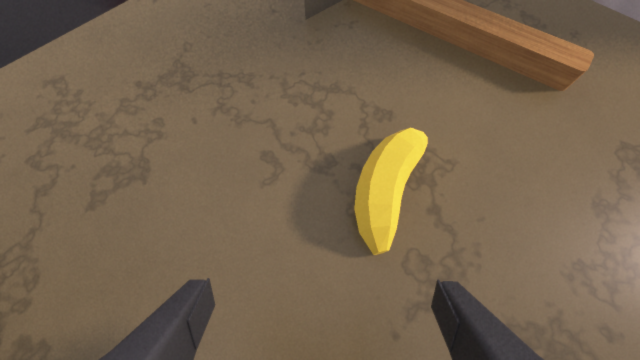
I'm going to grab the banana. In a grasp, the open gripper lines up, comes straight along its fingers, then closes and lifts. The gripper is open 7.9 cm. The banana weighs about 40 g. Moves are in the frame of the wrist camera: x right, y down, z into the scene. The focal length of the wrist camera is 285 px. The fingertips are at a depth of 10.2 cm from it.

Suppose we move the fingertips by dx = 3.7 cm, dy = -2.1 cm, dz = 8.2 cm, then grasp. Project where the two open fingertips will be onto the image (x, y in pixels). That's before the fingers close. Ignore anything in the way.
(317, 209) and (440, 209)

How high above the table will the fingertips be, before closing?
1.0 cm

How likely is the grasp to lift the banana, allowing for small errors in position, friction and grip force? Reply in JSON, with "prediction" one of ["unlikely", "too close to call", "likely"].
{"prediction": "likely"}

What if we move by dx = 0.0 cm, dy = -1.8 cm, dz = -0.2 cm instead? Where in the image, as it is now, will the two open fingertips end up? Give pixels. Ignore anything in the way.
(210, 242) and (435, 243)

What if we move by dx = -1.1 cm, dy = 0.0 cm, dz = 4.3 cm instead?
(223, 258) and (378, 259)

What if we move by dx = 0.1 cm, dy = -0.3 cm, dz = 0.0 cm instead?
(215, 282) and (436, 284)

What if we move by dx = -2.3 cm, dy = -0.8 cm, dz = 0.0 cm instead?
(149, 269) and (369, 270)

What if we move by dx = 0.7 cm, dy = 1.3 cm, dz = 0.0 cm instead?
(232, 327) and (453, 329)
